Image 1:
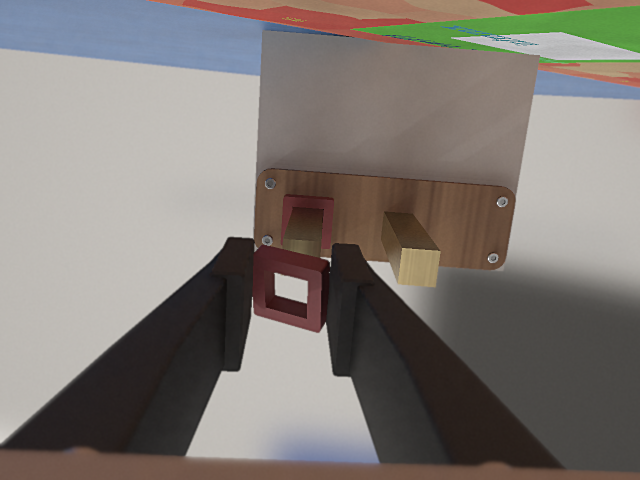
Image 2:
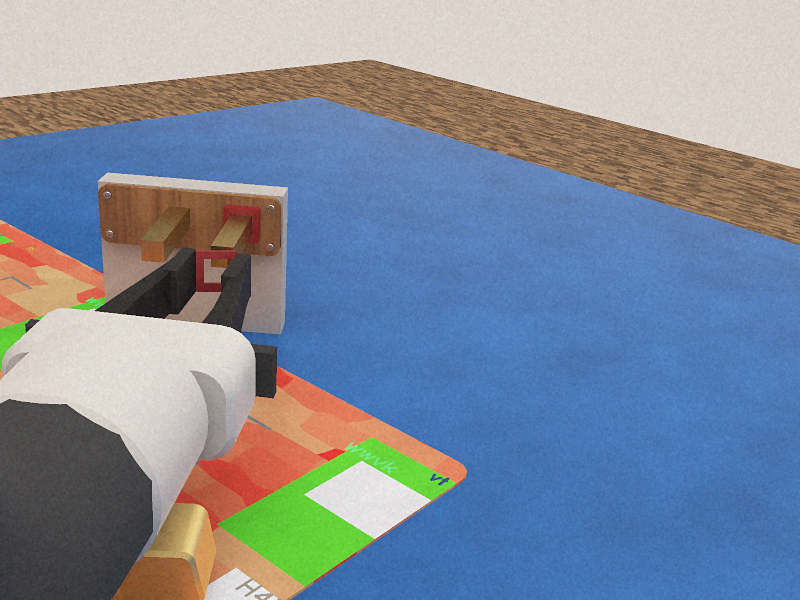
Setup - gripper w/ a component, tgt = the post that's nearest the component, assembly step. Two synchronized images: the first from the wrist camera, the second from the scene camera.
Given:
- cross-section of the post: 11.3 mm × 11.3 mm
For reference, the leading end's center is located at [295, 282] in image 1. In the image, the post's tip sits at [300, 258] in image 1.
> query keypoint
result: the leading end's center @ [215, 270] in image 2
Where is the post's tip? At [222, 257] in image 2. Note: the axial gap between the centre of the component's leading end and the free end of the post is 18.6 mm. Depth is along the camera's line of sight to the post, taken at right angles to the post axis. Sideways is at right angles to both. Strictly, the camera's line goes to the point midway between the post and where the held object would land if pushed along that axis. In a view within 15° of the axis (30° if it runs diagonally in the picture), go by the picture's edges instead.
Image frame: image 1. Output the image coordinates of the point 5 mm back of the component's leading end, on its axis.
[287, 292]

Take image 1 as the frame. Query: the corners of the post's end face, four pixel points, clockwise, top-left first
[282, 238], [321, 241], [318, 278], [280, 275]

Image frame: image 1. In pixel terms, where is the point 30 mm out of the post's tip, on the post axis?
[294, 295]

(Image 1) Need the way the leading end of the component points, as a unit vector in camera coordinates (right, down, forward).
[0.37, -0.47, 0.80]

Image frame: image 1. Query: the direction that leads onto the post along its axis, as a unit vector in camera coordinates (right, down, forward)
[0.01, -0.25, 0.97]

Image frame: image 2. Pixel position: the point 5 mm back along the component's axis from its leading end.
[216, 271]

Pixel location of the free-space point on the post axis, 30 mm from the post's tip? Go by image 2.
[208, 280]

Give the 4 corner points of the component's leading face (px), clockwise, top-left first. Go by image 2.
[194, 250], [235, 250], [235, 289], [194, 290]

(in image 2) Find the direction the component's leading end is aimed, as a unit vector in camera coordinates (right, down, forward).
[-0.32, -0.14, 0.94]

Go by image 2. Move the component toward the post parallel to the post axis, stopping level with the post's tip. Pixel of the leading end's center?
[223, 255]

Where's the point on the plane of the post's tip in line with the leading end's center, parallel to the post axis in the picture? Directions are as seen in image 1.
[299, 260]

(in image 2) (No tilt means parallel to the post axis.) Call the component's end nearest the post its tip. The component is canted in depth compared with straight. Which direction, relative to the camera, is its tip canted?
Away from the camera

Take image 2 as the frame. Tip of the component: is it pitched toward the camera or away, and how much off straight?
Away, 24.6°

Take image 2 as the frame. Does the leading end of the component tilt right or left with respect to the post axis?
Left

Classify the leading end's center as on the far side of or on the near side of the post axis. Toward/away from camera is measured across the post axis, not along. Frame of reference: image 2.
Near side

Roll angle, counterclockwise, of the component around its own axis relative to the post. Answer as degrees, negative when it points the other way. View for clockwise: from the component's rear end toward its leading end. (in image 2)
0.0

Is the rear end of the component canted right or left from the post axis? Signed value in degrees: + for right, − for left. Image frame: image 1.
-18.2

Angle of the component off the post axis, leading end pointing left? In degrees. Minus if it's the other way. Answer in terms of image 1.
-18.2
